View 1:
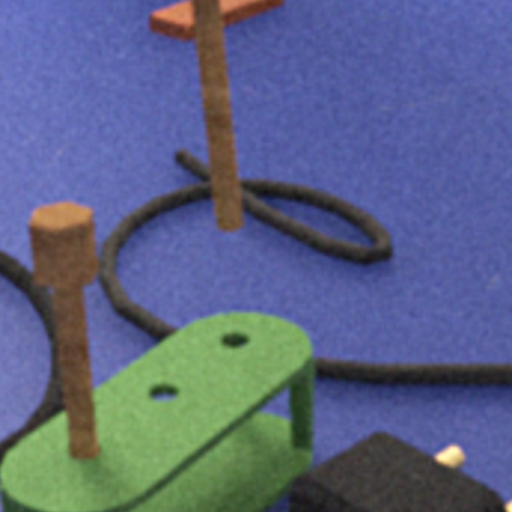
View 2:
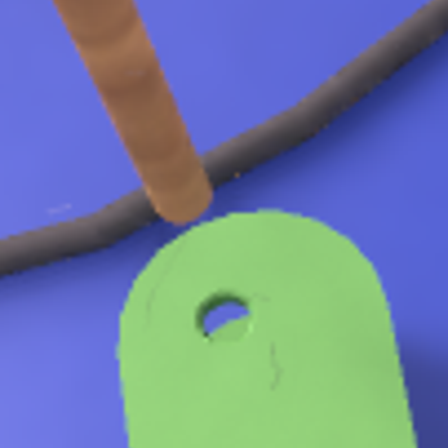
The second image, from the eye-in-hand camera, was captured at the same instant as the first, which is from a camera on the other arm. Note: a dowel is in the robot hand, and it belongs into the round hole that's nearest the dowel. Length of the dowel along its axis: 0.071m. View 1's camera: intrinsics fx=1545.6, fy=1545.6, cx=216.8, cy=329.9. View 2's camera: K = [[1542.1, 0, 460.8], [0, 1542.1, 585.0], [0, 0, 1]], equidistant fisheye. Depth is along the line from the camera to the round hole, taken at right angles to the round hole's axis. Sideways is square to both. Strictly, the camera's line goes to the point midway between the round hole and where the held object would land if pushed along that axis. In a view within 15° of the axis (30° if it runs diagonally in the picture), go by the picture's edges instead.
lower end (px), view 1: (230,225)
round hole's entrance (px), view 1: (234,339)
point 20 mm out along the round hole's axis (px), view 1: (231,250)
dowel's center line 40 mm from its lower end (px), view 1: (208,26)
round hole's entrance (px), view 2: (225,317)
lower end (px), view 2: (183,197)
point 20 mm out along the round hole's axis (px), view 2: (192,225)
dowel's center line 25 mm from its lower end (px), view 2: (116,50)
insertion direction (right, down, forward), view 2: [0.01, 0.27, 0.96]
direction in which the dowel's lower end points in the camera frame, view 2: [0.04, 0.21, 0.98]
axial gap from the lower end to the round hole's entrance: 25.3 mm
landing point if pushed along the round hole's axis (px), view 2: (224,317)
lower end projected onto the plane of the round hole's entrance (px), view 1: (234,339)
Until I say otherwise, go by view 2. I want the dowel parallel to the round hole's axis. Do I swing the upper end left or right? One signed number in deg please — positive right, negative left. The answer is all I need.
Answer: 2.7
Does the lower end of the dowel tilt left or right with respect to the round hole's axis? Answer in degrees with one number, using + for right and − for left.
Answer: 2.7
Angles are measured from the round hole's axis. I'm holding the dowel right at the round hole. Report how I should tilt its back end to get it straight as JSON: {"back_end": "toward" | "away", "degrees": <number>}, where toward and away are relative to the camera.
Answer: {"back_end": "away", "degrees": 2.3}
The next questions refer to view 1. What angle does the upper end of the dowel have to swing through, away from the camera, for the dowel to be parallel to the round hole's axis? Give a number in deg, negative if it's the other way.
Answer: 0.8
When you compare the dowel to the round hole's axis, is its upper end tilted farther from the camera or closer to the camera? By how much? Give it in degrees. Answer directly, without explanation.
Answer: closer, 0.8°
